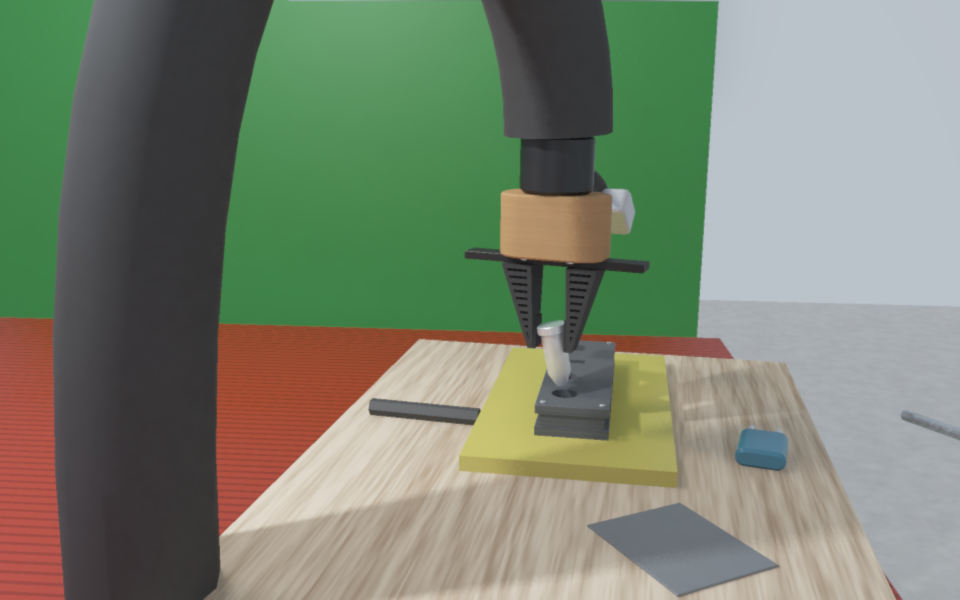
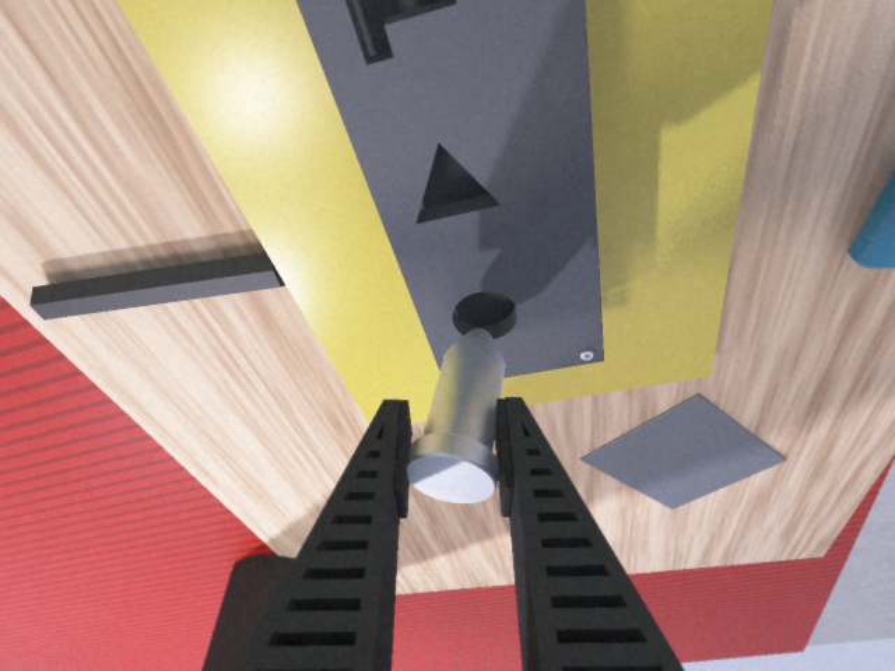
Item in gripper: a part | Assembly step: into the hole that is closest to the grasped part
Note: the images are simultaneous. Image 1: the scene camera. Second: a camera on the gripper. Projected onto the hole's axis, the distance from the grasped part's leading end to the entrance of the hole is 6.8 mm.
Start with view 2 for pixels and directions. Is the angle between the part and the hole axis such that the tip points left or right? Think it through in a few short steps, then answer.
Tip at [479, 337]
30 mm back along its center line: [462, 421]
If it were straight, that would be at [485, 421]
The difference has a component of 23.9 px left
At about 4.02 px/mm, that's 23.9 / 4.02 = 5.9 mm
Its tail end leans asin(5.9 / 30) = 11° that way, so its tip points right
Answer: Right

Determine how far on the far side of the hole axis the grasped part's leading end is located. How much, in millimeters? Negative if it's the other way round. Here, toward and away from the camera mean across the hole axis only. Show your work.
View 2: tip at [479, 337], hole at [485, 317]
View 1: tip at [561, 385], hole at [564, 393]
Let g be the gap along the axis, d the offset away from view 2's camera, and s the offset to the right in view 2
s ≈ -2.1 mm
In view 2 it looks 5.7 mm out along the axis: 0.67 g + 0.75 d + 0.01 s = 5.7
In view 1 it looks 6.1 mm out along the axis: 0.95 g - 0.32 d - 0.07 s = 6.1
Solving: g = 6.8 mm, d = 1.6 mm
Answer: 1.6
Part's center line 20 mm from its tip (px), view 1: [557, 359]
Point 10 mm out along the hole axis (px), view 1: [565, 380]
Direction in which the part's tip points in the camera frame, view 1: [0.18, 0.97, 0.17]
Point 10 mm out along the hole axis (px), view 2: [487, 340]
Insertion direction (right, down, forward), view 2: [0.00, -0.69, 0.72]
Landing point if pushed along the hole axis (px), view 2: [478, 321]
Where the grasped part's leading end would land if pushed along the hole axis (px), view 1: [561, 393]
